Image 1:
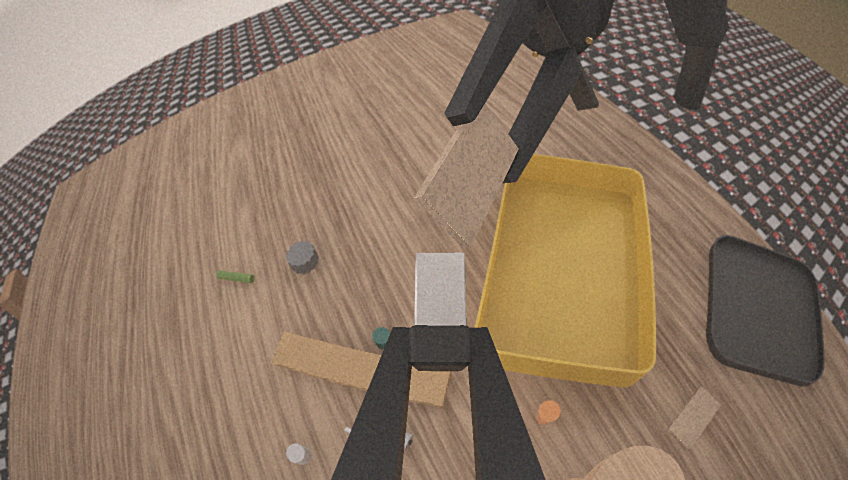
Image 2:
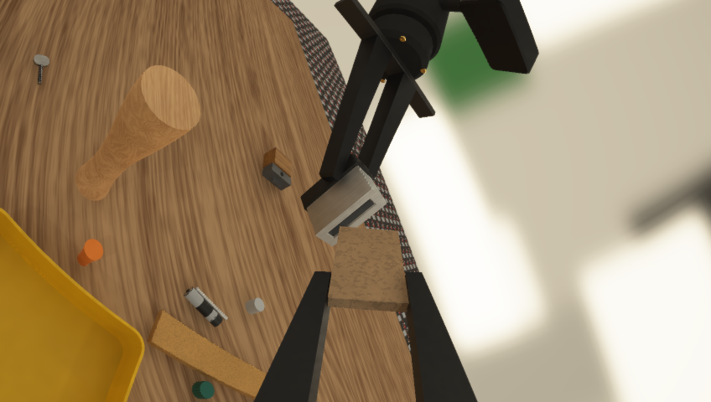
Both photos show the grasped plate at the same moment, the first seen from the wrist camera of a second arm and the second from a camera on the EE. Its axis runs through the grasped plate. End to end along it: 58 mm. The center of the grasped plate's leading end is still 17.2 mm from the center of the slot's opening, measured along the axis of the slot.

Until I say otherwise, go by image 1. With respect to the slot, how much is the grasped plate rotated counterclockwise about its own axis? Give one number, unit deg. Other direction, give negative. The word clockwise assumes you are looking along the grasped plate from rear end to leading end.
-43
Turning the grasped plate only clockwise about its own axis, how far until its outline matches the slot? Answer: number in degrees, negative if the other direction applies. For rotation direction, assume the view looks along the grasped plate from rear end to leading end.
-43
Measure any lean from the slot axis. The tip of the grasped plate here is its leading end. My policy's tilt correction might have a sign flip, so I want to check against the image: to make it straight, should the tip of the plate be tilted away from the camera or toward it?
The tip should be tilted away from the camera.
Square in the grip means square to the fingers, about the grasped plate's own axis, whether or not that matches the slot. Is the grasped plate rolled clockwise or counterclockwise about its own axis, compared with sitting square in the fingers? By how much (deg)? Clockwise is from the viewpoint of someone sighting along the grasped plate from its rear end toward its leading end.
clockwise, 5°
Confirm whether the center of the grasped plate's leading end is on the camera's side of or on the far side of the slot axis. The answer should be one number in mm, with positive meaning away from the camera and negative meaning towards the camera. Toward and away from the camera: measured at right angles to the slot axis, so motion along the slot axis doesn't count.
-6
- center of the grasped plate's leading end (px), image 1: (443, 223)
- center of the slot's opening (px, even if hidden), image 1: (440, 271)
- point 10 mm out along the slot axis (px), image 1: (440, 246)
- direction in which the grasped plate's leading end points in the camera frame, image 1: [-0.45, 0.79, -0.41]
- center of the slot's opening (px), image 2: (351, 219)
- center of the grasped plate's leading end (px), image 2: (368, 232)
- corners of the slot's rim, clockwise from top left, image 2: (328, 233), (369, 199), (374, 204), (333, 237)
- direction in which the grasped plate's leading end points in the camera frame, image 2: [0.04, -0.39, 0.92]
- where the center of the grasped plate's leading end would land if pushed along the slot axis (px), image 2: (358, 211)
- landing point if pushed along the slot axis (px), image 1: (443, 266)
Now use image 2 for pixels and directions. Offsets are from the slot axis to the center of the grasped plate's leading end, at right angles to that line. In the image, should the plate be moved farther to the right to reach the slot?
No
